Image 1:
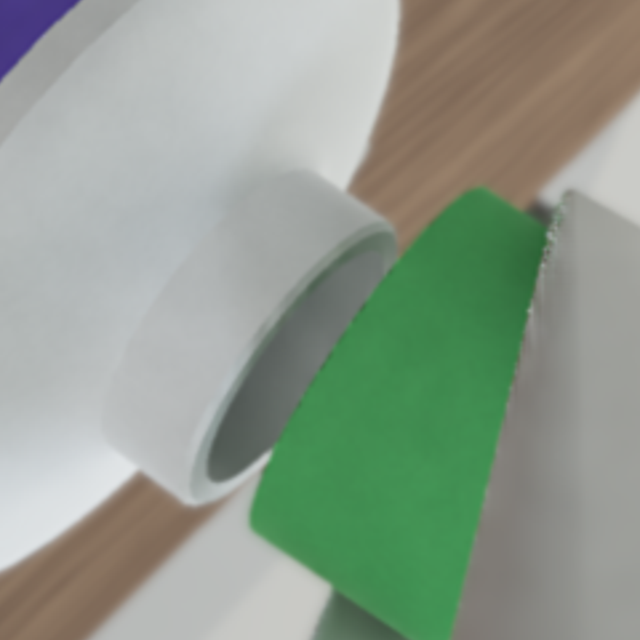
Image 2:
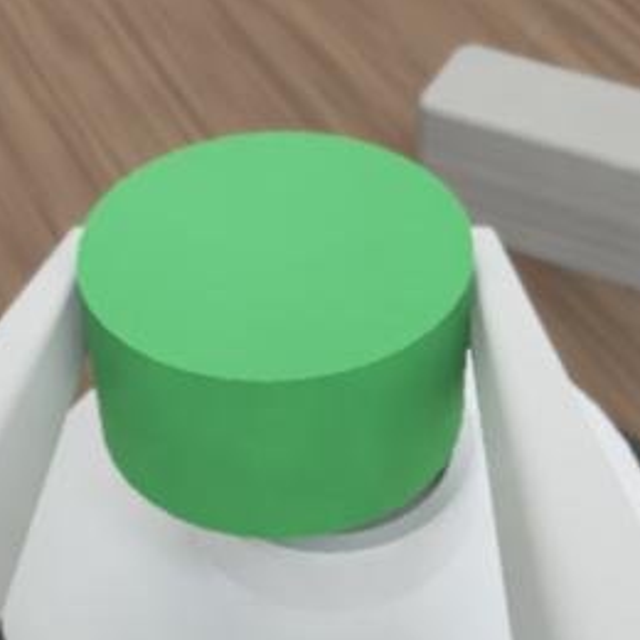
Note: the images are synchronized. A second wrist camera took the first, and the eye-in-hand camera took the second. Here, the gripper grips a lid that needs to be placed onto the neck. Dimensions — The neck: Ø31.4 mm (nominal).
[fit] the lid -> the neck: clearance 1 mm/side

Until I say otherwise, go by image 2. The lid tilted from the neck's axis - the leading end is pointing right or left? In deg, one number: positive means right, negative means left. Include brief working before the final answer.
Leading end at (283, 399)
20 mm back along its center line: (276, 246)
If it were straight, that would be at (276, 255)
The difference has a component of 0.1 px right
At about 10.69 px/mm, that's 0.1 / 10.69 = 0.0 mm
Its tail end leans asin(0.0 / 20) = 0° that way
Answer: 0

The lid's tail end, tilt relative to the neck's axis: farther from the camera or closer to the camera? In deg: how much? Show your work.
If it were straight, the lid would be seen about 42° from end-on
It's seen about 46° from end-on
Its tail end leans 46 - 42 = 4° farther from the camera, so its leading end points closer to the camera
Answer: farther, 4 degrees

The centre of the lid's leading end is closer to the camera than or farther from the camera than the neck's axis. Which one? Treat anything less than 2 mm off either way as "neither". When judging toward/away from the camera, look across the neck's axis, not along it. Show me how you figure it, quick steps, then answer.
Image 2: leading end at (283, 399), neck at (331, 434)
Image 1: leading end at (370, 358), neck at (298, 368)
Let g be the gap along the axis, d the offset away from image 2's camera, and s the offset to the right in image 2
s ≈ -4.9 mm
In image 2 it looks 3.6 mm out along the axis: 0.65 g + 0.76 d + 0.02 s = 3.6
In image 1 it looks 4.7 mm out along the axis: 0.97 g + 0.22 d + 0.12 s = 4.7
Solving: g = 5.4 mm, d = 0.3 mm
Answer: neither

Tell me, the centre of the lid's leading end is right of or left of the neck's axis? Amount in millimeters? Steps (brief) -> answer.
Leading end at (283, 399), neck at (331, 434)
Gap along the axis ≈ 5.4 mm
Pushed straight on, it lands at (284, 433)
Its miss has a component of 46.7 px left
Scale that way ≈ 9.53 px/mm
Offset = 46.7 / 9.53 = 4.9 mm
Answer: left, 4.9 mm
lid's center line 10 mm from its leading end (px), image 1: (462, 419)
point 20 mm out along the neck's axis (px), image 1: (475, 494)
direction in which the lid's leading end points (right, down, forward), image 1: [-0.83, -0.55, 0.05]
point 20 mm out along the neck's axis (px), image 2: (329, 297)
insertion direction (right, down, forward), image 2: [0.00, 0.75, 0.66]
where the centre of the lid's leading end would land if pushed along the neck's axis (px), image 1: (323, 324)

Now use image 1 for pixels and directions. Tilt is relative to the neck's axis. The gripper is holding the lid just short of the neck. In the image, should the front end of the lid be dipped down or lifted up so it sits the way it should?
up

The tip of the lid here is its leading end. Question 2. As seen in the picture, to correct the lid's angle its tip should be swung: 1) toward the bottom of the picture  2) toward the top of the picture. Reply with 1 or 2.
2

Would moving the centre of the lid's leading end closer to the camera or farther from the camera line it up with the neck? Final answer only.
farther

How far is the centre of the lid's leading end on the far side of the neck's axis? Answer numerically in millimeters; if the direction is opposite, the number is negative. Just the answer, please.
-2.0
